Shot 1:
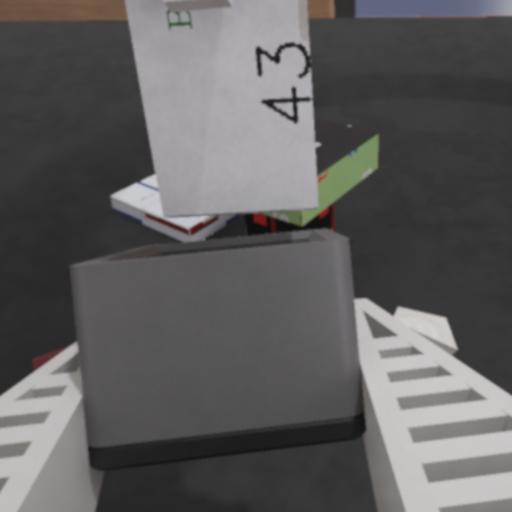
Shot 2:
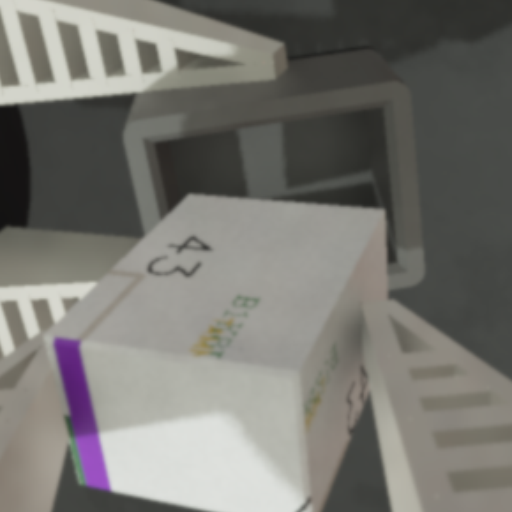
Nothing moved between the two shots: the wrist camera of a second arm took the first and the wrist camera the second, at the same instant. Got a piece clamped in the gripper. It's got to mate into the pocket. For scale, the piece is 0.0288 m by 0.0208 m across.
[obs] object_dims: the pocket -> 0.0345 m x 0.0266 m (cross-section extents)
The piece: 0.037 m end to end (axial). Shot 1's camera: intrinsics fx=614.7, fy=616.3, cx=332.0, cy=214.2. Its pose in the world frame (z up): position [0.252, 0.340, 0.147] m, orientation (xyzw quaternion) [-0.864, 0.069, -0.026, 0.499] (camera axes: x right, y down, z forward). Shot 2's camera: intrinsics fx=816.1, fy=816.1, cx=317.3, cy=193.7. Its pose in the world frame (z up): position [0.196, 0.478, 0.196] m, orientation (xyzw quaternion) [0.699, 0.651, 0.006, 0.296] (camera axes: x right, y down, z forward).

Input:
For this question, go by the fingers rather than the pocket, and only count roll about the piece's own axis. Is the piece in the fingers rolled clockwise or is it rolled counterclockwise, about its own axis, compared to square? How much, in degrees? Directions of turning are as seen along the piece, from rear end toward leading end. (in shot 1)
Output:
0°

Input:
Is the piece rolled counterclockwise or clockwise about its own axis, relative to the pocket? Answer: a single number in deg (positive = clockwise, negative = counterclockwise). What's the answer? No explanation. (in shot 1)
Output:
3

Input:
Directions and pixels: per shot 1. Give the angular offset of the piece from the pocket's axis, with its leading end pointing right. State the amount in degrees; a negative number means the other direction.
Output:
1

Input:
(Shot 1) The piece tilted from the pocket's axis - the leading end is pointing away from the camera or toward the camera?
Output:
away

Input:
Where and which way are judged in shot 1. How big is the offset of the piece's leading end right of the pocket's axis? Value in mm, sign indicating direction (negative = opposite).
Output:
5

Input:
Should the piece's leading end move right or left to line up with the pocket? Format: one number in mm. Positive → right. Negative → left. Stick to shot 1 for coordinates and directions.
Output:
-5
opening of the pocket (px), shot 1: (225, 243)
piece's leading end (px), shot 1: (249, 176)
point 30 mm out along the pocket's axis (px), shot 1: (207, 50)
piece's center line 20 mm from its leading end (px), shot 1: (235, 44)
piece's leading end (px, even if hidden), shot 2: (290, 265)
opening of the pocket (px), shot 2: (282, 208)
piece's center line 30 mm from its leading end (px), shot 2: (203, 396)
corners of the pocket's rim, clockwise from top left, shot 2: (153, 144), (385, 109), (399, 266), (186, 301)
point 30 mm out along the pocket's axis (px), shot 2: (302, 307)
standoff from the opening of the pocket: 10 mm
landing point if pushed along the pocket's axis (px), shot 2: (285, 235)
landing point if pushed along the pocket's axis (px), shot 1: (255, 240)
